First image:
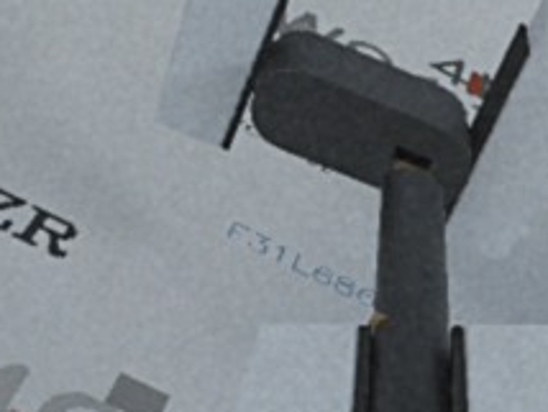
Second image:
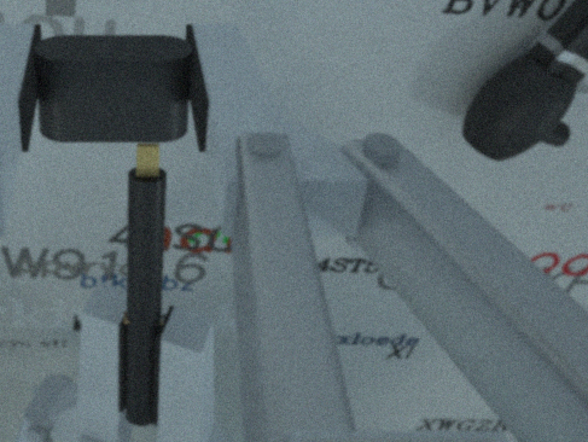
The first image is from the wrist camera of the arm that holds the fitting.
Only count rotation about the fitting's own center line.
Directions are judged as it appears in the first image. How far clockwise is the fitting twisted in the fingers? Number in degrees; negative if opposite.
23
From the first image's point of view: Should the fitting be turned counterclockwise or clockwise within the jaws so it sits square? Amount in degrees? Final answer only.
counterclockwise, 23°
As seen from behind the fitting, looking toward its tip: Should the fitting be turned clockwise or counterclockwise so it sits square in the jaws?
counterclockwise
